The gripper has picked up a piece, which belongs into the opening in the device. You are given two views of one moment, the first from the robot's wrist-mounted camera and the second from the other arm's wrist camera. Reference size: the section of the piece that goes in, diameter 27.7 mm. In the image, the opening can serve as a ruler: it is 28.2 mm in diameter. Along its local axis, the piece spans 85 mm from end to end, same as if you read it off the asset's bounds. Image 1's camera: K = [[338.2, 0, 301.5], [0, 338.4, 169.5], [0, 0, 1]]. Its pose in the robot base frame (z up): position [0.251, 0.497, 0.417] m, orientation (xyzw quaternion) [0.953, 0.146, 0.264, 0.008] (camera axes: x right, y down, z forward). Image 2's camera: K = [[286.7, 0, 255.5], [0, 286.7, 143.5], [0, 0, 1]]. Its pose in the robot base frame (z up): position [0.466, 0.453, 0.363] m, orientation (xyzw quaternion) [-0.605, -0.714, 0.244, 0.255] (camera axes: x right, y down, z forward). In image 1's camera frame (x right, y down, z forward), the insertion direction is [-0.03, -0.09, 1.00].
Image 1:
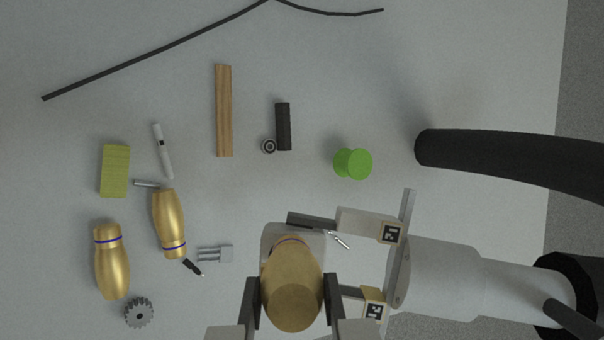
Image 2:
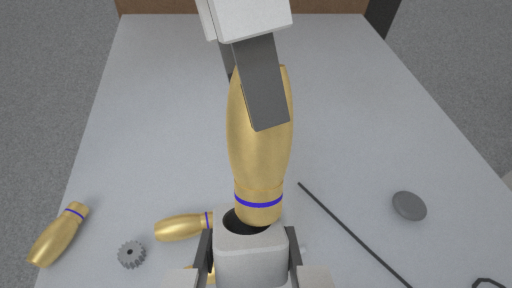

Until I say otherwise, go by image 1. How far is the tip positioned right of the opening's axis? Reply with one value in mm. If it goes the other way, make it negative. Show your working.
Tip at [291, 252], opening at [288, 258]
Gap along the axis ≈ 4.3 mm
Pushed straight in, it lands at [291, 250]
Its miss has a component of 2.6 px right
Scale that way ≈ 1.36 px/mm
Offset = 2.6 / 1.36 = 1.9 mm
=> 1.9
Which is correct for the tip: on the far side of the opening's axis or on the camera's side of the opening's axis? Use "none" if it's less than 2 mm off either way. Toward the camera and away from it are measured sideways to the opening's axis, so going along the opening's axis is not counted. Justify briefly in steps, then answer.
Image 1: tip at [291, 252], opening at [288, 258]
Image 2: tip at [258, 213], opening at [247, 218]
Let g be the gap along the axis, d the offset away from image 1's camera, and s the offset to the right in image 1
s ≈ 1.9 mm
In image 1 it looks -4.4 mm out along the axis: 0.34 g + 0.94 d - 0.01 s = -4.4
In image 2 it looks 2.9 mm out along the axis: 0.82 g - 0.08 d - 0.57 s = 2.9
Solving: g = 4.3 mm, d = -6.2 mm
=> Camera's side
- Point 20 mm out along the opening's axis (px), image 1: [288, 269]
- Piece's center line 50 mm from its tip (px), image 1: [292, 279]
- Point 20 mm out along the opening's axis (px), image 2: [246, 189]
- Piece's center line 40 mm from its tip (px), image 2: [259, 150]
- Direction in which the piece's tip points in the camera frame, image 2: [-0.01, 0.93, 0.36]
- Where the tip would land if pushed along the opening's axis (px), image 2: [258, 219]
